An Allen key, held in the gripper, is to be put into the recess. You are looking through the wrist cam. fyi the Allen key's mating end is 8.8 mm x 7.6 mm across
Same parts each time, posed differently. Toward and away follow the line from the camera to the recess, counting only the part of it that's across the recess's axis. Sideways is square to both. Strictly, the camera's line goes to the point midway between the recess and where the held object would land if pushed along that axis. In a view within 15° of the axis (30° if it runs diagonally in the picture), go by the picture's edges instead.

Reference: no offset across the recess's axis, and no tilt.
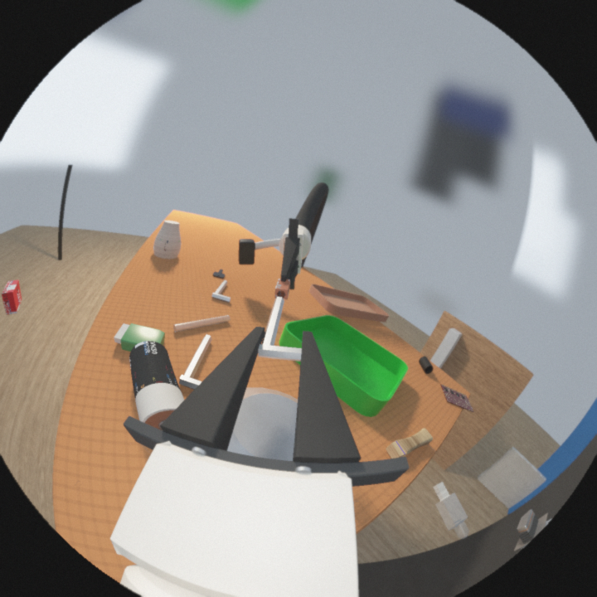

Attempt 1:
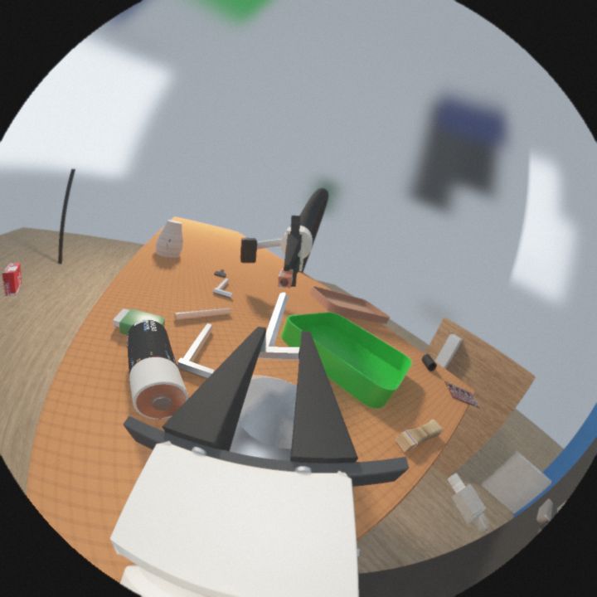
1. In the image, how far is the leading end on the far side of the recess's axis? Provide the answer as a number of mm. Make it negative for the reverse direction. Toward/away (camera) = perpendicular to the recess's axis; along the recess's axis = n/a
+6.0
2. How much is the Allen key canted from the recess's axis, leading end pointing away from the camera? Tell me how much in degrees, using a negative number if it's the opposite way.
-9
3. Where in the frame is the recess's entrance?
(284, 282)
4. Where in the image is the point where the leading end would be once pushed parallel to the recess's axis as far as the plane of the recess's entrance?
(286, 288)
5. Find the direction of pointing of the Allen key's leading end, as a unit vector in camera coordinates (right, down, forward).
[0.13, -0.57, 0.81]

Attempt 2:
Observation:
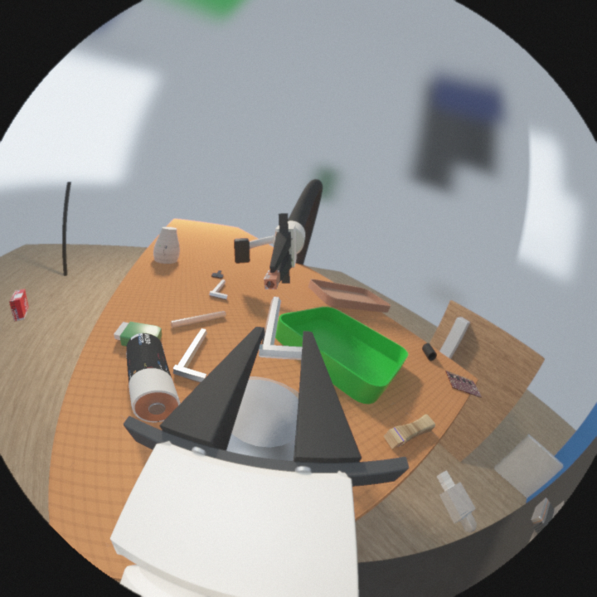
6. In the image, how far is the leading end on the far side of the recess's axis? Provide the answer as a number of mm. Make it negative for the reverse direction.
+3.3
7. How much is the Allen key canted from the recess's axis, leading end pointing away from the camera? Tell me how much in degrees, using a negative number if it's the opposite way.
+1
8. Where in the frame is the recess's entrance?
(270, 284)
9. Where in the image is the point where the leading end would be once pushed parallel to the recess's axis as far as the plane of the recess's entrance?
(279, 290)
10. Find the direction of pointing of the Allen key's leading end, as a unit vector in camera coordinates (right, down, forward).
[0.01, -0.50, 0.87]

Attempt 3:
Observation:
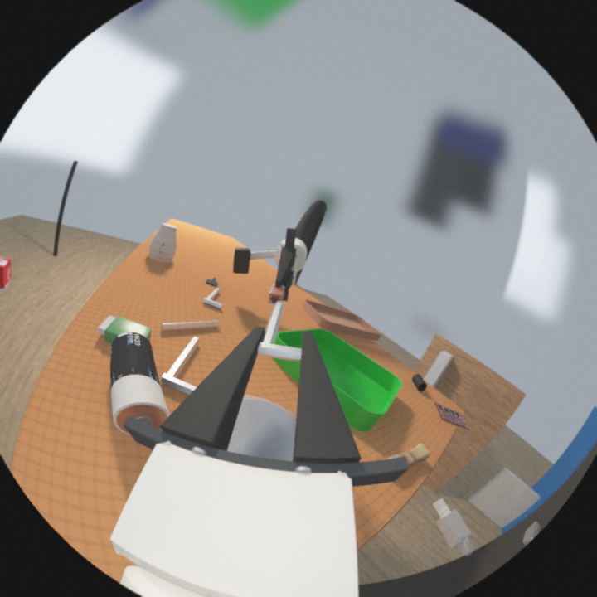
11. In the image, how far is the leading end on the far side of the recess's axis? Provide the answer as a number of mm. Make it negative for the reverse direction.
+1.7
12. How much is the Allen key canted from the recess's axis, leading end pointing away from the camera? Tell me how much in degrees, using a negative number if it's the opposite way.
-1
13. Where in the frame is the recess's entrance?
(275, 299)
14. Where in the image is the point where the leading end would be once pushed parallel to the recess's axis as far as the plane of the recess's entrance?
(279, 302)
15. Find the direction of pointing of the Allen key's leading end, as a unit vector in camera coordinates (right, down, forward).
[0.06, -0.43, 0.90]

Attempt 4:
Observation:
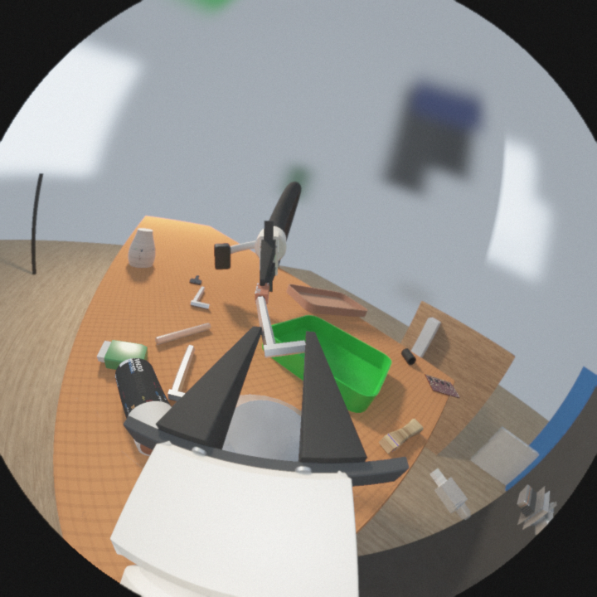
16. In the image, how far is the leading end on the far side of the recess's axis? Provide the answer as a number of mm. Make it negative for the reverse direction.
-3.5
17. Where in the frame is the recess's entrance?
(261, 299)
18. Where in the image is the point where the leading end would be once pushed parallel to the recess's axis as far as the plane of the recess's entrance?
(261, 295)
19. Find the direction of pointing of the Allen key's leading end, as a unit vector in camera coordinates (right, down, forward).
[-0.25, -0.50, 0.83]

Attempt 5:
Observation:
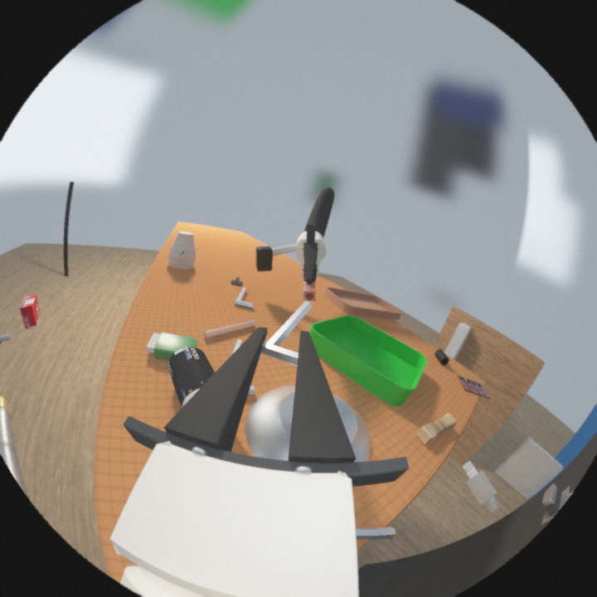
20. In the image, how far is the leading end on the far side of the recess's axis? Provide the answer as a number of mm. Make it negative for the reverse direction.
-5.2
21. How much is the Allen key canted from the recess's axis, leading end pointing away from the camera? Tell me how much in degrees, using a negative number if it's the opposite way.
+1
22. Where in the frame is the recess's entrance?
(309, 296)
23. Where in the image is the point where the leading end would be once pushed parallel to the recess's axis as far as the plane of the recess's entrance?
(308, 291)
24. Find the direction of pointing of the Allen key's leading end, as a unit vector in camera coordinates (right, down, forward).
[0.43, -0.42, 0.80]

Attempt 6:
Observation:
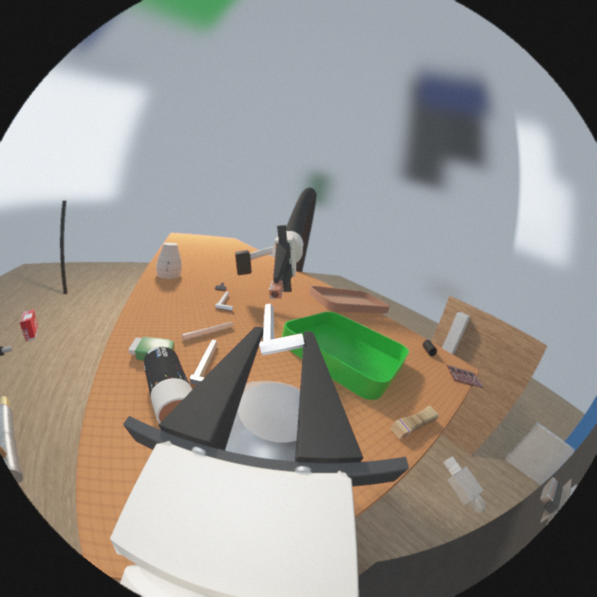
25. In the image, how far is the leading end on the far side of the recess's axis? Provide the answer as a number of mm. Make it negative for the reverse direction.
-0.2
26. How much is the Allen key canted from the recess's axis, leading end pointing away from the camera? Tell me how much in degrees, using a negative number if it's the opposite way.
+10
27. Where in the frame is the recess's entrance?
(275, 294)
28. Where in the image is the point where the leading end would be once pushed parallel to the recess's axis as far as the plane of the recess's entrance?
(273, 293)
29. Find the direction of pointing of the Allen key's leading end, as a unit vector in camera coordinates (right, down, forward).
[-0.12, -0.35, 0.93]

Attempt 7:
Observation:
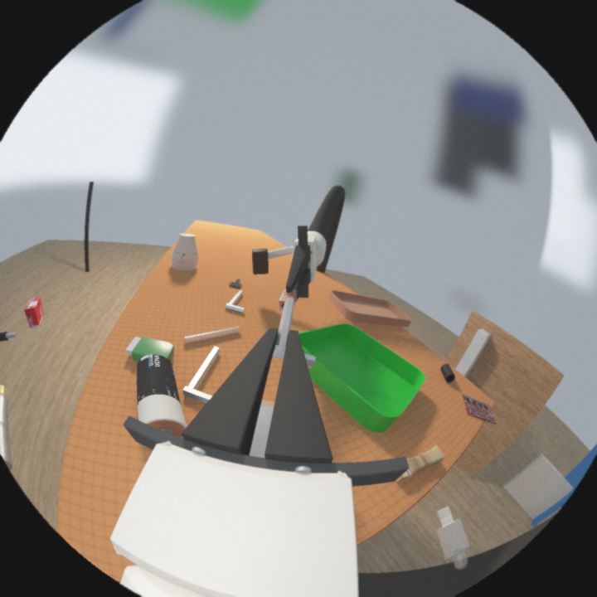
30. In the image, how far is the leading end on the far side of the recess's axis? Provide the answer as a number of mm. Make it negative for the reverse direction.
-8.4
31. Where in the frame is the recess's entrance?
(285, 306)
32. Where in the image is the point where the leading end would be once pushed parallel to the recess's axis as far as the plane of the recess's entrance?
(290, 299)
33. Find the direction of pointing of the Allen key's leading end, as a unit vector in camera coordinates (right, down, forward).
[0.06, -0.50, 0.86]
